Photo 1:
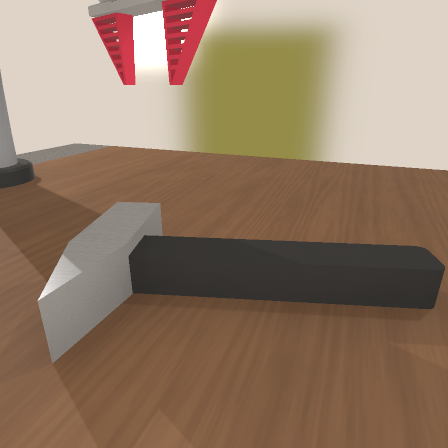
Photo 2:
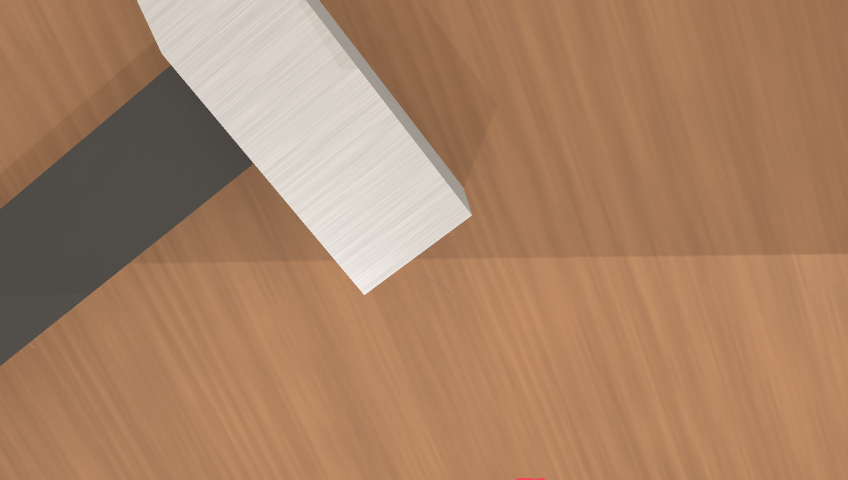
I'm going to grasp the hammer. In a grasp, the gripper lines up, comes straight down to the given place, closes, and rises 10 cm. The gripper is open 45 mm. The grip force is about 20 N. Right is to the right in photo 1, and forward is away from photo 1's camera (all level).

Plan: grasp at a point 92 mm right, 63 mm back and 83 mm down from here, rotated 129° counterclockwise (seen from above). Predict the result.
The fingers miss it, and close on air.
